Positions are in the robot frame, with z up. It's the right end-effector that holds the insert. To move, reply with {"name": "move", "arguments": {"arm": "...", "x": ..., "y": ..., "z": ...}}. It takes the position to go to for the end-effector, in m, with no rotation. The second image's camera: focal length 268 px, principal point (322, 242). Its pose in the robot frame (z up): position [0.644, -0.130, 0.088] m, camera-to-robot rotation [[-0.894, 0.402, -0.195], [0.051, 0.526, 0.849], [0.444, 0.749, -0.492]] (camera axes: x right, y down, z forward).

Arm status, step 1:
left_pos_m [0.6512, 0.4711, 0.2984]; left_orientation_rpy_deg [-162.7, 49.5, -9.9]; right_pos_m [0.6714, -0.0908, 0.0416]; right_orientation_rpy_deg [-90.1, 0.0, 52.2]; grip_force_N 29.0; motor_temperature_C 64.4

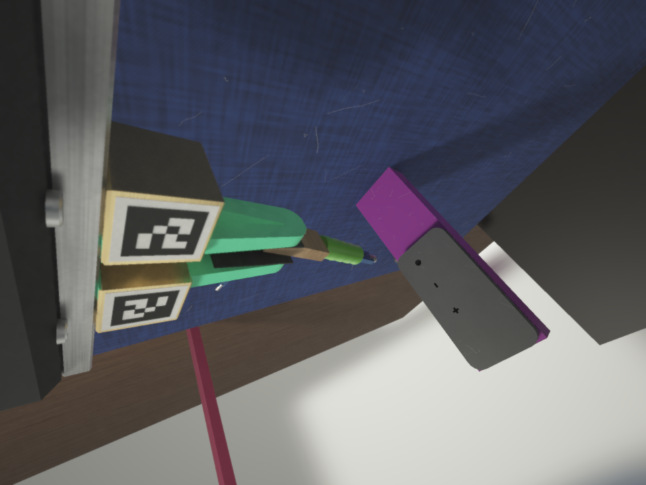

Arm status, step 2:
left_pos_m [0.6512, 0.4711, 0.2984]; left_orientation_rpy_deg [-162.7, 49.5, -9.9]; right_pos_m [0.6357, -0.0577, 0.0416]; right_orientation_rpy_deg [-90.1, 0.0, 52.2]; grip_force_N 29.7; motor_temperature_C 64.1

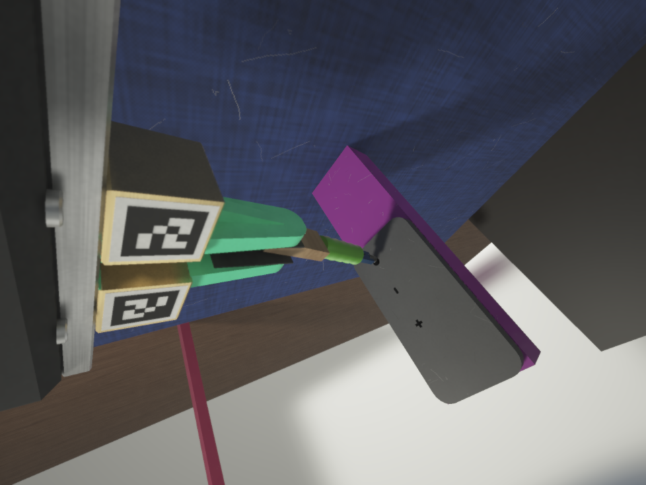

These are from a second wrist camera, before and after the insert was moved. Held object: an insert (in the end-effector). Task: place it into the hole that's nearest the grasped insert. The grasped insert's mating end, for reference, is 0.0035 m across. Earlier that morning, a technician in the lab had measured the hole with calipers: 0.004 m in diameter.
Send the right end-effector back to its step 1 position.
{"name": "move", "arguments": {"arm": "right", "x": 0.6714, "y": -0.0908, "z": 0.0416}}
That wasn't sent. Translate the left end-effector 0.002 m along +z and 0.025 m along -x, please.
{"name": "move", "arguments": {"arm": "left", "x": 0.6262, "y": 0.4711, "z": 0.3004}}
